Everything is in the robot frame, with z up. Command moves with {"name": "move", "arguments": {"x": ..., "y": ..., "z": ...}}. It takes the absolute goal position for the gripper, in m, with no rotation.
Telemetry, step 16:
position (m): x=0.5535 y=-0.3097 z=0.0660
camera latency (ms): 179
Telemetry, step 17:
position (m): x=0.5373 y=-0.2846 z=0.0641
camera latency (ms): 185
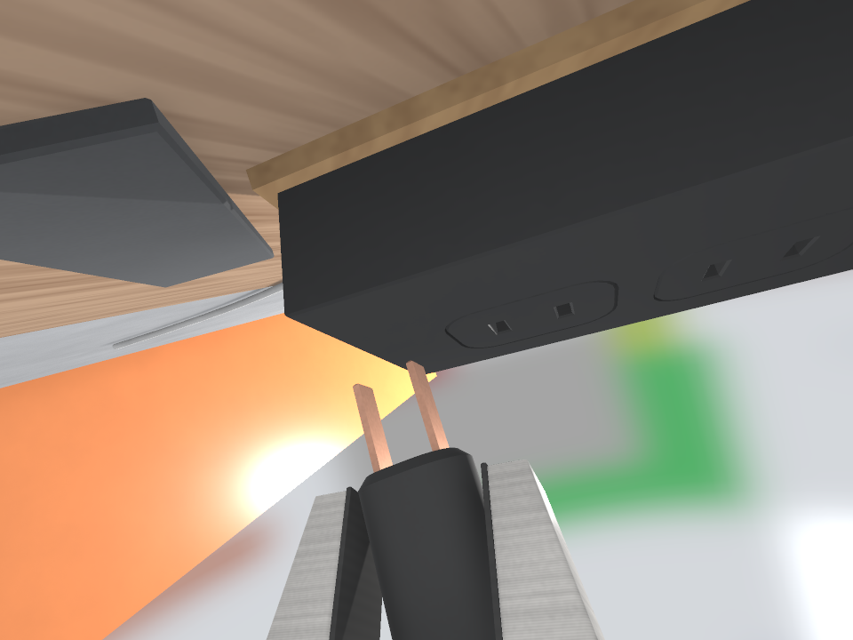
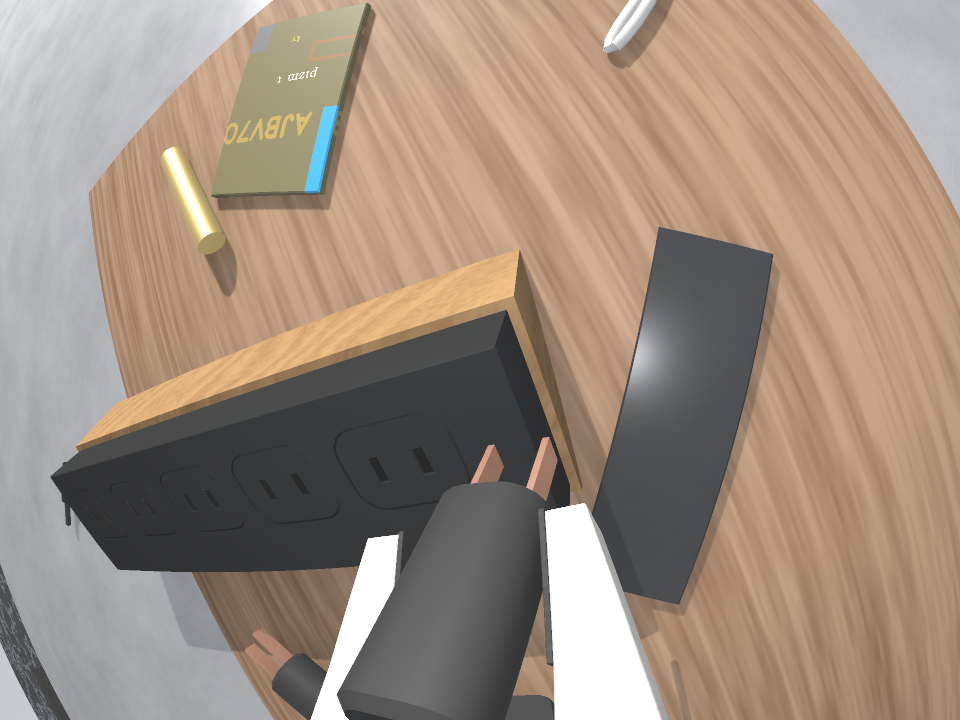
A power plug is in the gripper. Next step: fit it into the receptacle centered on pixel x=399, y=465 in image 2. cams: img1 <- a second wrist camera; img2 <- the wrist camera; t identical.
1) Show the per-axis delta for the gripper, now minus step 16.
x=-0.0162 y=0.0251 z=-0.0019
